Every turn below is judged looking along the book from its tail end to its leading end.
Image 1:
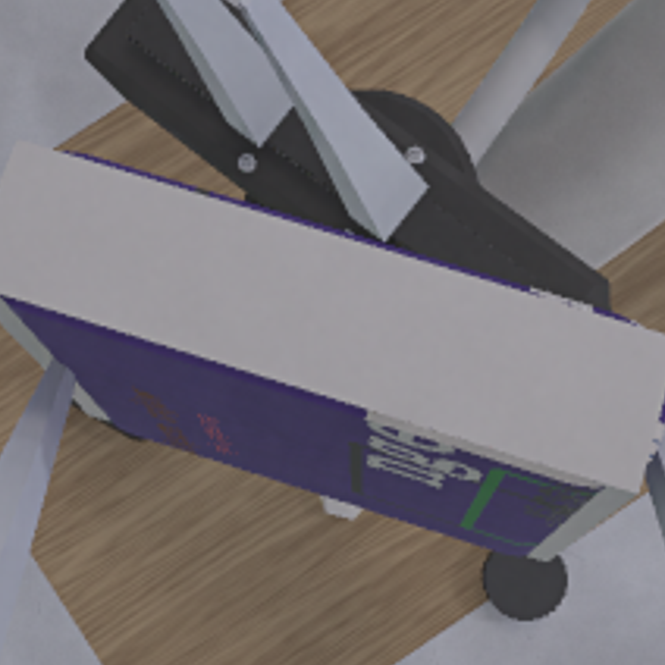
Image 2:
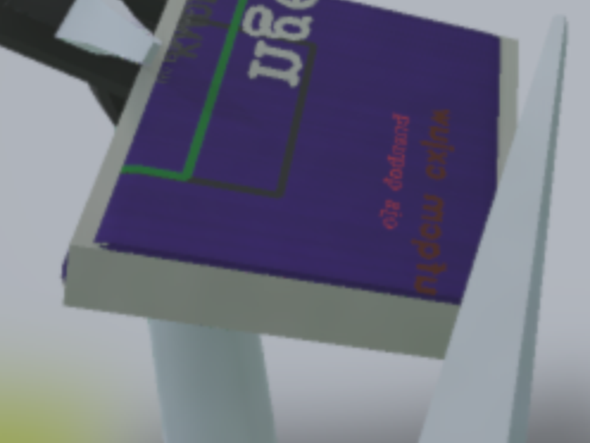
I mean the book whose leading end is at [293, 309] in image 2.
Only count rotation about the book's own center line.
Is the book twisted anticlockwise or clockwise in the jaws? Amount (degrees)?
clockwise, 18.7°
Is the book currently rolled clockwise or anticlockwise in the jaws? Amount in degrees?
clockwise, 18.7°
